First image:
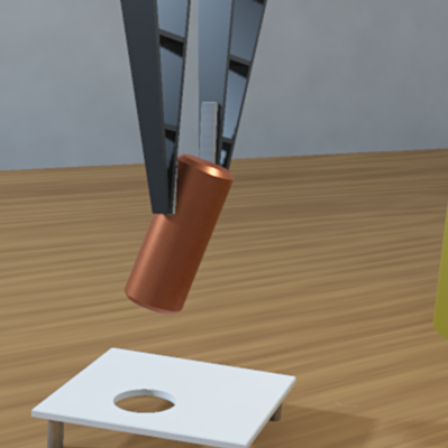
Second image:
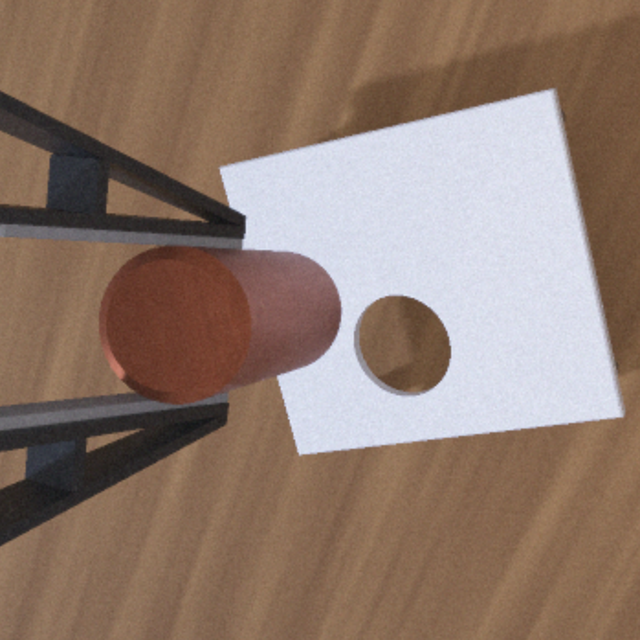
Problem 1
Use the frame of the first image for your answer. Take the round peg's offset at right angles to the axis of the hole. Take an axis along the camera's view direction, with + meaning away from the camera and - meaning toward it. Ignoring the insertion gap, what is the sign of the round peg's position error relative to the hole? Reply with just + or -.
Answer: +

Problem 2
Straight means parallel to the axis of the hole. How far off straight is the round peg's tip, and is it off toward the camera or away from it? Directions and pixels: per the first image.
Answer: 4°, toward the camera

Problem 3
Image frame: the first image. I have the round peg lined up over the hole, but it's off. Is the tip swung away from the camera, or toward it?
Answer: Toward the camera.

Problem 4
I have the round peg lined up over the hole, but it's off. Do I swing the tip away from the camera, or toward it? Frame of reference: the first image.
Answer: Away from the camera.

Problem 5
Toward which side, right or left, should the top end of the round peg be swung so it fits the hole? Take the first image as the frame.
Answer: left

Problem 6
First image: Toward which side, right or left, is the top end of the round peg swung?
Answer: right

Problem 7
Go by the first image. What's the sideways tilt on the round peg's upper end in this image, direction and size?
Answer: Right, 17°
